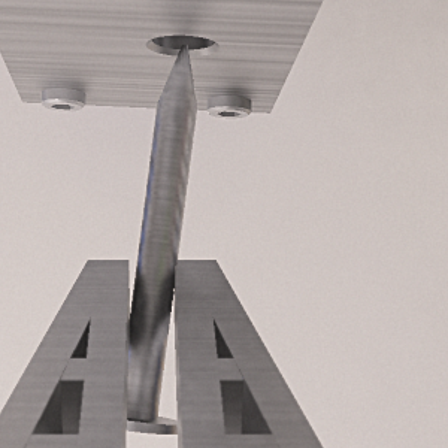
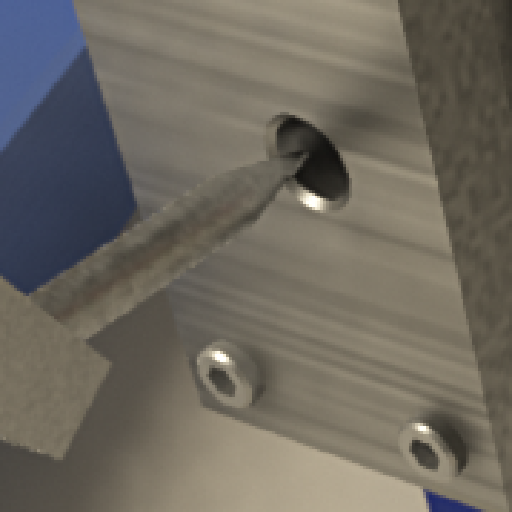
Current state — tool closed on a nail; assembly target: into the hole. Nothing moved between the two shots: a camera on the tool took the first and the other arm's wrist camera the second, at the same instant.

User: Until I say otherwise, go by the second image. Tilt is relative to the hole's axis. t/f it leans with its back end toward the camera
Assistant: false

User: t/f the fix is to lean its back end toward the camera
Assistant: true

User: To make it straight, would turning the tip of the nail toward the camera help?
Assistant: No

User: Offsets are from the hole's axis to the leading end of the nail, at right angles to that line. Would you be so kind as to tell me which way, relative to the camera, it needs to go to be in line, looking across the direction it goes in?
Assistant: Away from the camera

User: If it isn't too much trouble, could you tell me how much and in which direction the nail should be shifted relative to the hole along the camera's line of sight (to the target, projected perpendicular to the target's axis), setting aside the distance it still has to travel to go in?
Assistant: 1 mm away from the camera

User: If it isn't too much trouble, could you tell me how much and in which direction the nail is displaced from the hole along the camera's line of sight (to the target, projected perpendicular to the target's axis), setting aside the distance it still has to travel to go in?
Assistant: 1 mm toward the camera

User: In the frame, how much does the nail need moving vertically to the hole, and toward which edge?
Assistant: 1 mm, toward the bottom edge

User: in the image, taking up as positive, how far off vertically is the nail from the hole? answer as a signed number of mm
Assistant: +1 mm
